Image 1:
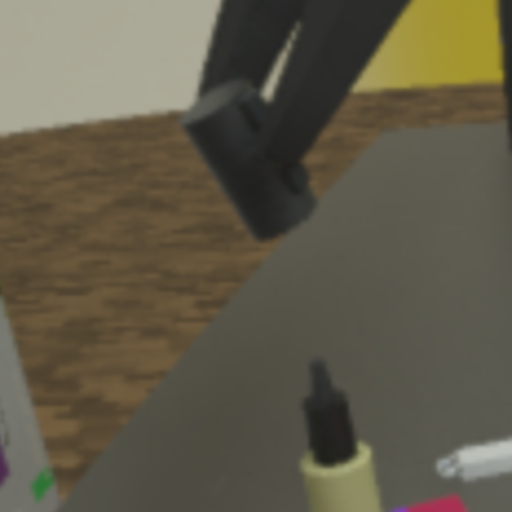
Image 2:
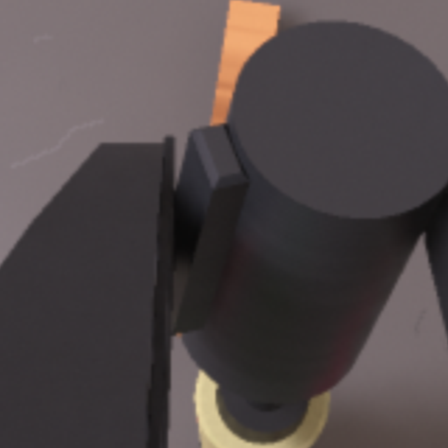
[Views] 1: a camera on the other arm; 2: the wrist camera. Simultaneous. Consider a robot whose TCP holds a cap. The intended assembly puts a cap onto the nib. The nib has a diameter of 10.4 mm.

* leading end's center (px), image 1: (285, 219)
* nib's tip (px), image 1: (316, 360)
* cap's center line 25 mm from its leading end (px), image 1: (222, 116)
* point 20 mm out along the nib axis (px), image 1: (300, 271)
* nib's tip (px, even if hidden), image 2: (269, 378)
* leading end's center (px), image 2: (270, 316)
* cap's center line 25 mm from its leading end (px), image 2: (336, 147)
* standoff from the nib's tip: 32.1 mm
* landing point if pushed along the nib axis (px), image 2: (259, 359)
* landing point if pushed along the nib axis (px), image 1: (312, 365)
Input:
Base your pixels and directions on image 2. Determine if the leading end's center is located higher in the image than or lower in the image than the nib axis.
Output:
higher
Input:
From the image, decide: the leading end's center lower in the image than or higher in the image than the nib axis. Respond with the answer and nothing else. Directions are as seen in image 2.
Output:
higher
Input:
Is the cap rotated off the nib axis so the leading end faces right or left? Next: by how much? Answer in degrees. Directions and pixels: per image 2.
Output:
left, 8.3 deg
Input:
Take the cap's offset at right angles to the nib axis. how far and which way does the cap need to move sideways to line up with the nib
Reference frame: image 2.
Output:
0.9 mm right
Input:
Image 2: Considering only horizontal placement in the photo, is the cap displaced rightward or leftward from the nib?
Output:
It's displaced leftward.
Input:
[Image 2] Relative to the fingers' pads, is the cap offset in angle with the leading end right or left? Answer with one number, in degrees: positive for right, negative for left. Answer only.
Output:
-8.1
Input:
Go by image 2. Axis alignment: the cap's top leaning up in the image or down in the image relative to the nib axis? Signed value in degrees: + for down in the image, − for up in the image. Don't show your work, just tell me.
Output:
-18.9
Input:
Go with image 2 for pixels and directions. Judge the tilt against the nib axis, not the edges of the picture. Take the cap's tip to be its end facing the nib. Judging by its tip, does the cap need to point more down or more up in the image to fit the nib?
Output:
up
